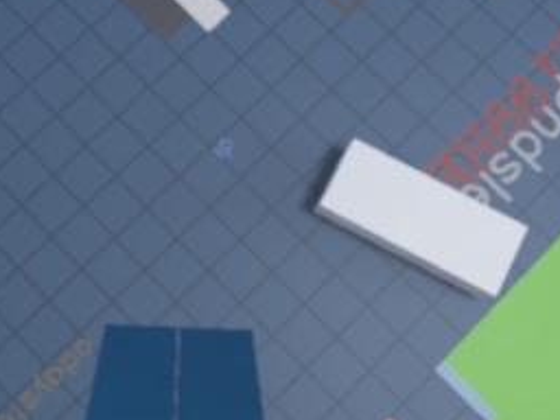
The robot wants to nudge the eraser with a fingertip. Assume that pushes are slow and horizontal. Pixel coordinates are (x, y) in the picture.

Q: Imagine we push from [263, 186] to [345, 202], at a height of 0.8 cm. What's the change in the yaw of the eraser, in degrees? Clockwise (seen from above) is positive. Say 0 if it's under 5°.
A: 0
